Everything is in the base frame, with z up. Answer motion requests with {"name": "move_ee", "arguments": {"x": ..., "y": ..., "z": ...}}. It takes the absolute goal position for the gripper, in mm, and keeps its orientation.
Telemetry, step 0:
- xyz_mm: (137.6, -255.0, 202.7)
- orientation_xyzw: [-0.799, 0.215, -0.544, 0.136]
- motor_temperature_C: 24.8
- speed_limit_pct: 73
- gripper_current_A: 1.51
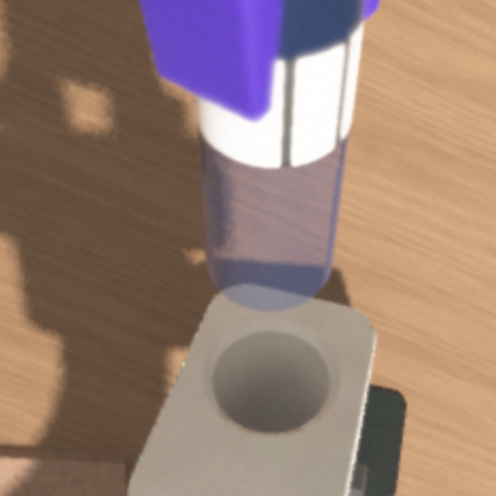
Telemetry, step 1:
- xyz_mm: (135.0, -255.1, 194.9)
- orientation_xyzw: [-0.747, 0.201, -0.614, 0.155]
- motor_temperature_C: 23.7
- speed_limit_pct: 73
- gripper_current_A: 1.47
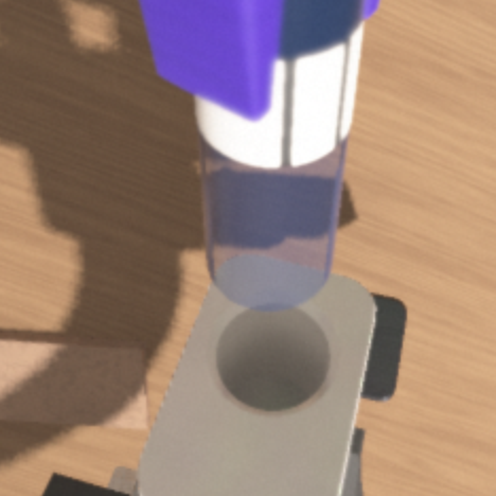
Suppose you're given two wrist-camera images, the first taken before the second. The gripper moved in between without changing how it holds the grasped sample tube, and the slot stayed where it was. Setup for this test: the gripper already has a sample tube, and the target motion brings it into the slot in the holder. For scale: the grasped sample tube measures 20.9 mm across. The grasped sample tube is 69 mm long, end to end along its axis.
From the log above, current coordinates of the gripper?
(135.0, -255.1, 194.9)
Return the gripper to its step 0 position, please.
{"name": "move_ee", "arguments": {"x": 137.6, "y": -255.0, "z": 202.7}}
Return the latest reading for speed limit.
73%
